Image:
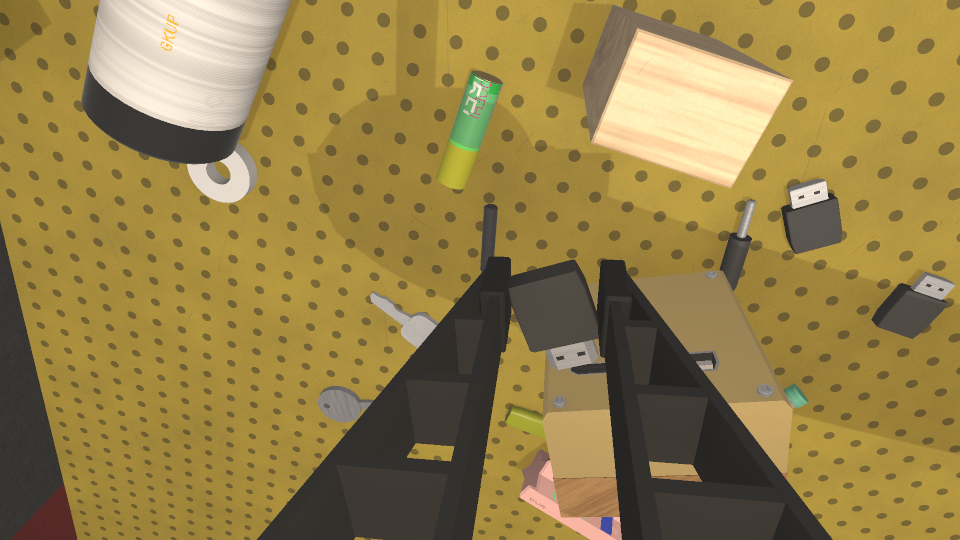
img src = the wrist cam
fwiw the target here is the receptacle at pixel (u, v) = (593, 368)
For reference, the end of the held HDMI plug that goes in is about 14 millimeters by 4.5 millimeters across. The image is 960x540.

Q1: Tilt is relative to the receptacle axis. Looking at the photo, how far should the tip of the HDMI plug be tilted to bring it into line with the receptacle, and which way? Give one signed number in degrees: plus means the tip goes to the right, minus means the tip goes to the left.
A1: -10°
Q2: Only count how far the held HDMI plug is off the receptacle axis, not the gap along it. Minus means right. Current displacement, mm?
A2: 5.2 mm
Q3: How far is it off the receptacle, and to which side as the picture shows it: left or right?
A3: 5.2 mm to the left
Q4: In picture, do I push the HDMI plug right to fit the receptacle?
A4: Yes
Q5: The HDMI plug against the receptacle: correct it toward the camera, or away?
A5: away
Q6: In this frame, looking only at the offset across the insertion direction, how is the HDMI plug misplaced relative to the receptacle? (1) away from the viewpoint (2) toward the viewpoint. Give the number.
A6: 2
